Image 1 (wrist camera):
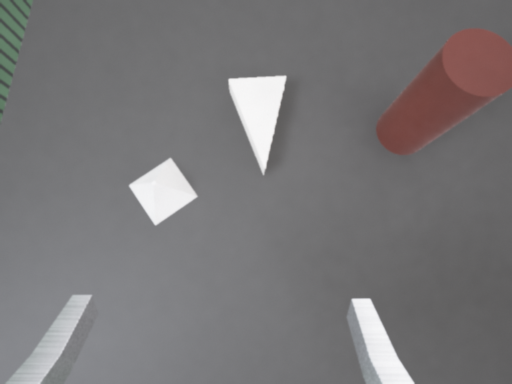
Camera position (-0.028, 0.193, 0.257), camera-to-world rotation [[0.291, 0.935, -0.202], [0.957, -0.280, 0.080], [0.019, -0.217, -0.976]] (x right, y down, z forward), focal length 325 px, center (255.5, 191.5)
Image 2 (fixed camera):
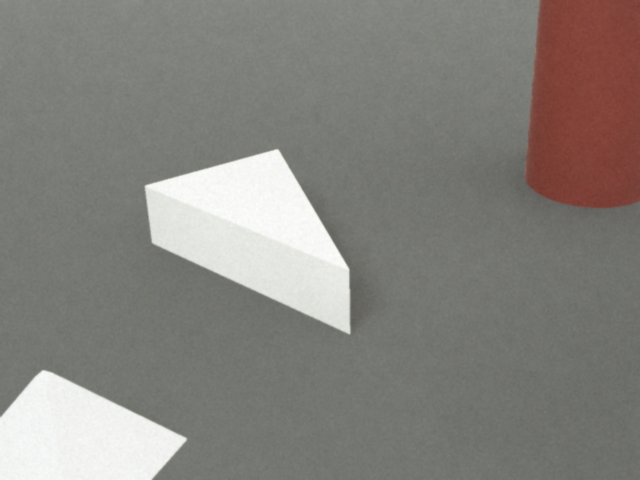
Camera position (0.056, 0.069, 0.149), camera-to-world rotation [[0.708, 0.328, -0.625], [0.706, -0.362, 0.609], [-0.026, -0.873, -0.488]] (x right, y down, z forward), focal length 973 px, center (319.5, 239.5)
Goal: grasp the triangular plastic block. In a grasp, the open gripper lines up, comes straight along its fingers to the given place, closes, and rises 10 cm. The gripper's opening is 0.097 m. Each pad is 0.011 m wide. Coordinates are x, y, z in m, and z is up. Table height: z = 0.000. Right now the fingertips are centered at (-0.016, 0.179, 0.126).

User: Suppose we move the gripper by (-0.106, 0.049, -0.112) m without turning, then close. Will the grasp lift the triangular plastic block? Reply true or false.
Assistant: true
